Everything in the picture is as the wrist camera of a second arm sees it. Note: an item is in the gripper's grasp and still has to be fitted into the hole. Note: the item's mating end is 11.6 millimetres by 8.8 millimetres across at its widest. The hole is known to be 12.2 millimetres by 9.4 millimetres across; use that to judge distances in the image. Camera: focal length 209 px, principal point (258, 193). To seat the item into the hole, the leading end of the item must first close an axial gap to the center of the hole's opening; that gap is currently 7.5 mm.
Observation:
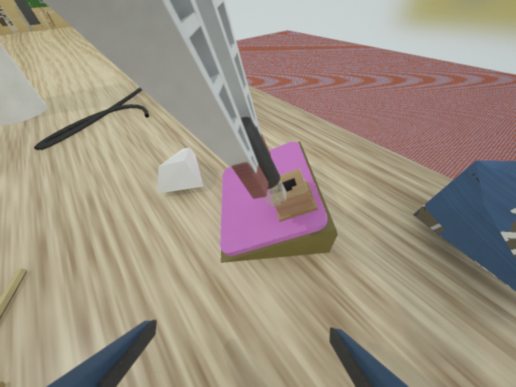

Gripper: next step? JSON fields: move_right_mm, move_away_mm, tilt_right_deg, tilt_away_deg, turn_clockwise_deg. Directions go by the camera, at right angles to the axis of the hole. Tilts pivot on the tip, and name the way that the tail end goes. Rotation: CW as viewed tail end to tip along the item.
{"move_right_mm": 9.1, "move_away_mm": 13.1, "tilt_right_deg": 0, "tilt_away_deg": 0, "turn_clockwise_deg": -12}
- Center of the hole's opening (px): (286, 184)
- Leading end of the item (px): (276, 198)
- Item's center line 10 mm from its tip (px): (270, 187)
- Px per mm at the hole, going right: 1.6
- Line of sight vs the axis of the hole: 44.2 deg
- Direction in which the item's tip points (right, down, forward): [0.39, 0.60, 0.70]
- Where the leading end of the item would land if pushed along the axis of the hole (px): (280, 205)
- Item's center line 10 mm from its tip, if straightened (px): (270, 187)
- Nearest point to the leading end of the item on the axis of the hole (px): (283, 177)
